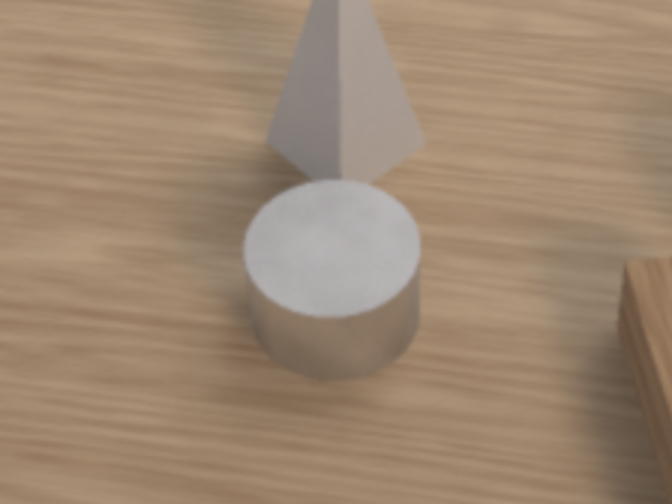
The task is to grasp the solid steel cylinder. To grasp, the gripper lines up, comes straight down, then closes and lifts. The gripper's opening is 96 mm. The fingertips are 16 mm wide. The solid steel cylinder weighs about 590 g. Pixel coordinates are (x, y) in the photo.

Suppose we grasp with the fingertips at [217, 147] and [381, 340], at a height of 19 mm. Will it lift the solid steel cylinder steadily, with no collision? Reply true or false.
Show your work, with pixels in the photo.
Way in: clear.
The fingers overlap it by 14 mm from their tips.
Width at the pads: 53 mm
Once gripped, the pads press on it head-on.
Weight: about 590 g
Center of mass: [333, 280], 2 mm horizontally from the middle of where it's gripped
The pads can hold that.
Answer: true
